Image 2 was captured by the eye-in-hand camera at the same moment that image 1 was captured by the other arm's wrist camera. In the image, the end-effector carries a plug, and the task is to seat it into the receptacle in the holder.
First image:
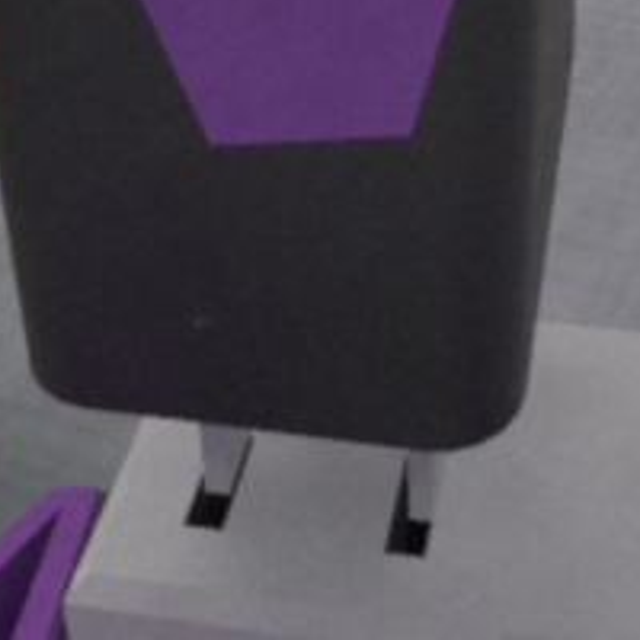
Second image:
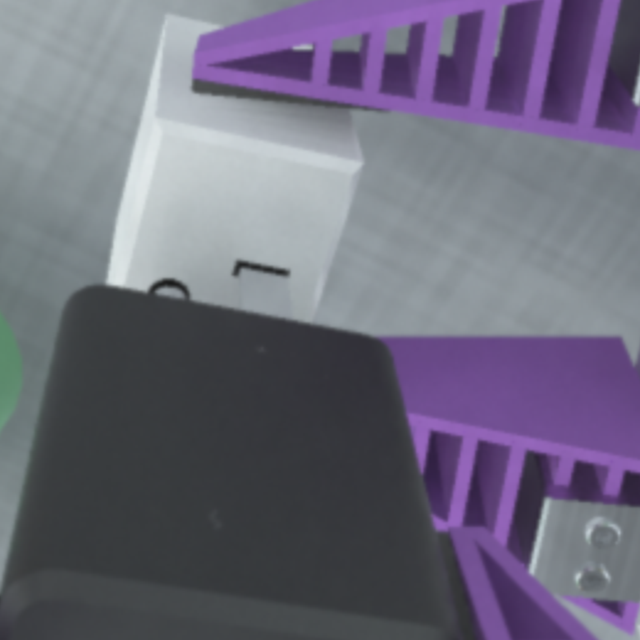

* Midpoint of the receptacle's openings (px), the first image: [334, 428]
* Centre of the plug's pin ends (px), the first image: [348, 405]
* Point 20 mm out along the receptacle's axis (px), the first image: [323, 191]
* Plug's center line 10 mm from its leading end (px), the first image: [343, 289]
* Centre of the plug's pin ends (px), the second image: [212, 309]
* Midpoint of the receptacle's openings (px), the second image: [211, 305]
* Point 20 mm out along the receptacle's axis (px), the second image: [211, 403]
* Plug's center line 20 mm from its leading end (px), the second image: [213, 409]
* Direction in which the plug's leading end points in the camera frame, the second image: [-0.06, -0.38, 0.92]
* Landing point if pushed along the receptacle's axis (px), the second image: [212, 299]
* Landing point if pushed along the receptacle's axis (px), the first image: [349, 429]
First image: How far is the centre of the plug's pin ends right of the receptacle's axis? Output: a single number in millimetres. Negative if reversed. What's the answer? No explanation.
0.9
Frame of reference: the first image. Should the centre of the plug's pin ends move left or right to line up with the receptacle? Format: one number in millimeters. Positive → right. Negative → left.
-0.9
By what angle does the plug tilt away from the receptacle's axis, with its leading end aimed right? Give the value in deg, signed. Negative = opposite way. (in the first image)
0
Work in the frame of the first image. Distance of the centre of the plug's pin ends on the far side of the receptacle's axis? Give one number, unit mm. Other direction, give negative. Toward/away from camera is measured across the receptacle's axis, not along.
-0.2
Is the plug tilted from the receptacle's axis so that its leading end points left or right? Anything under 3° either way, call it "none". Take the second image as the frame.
none
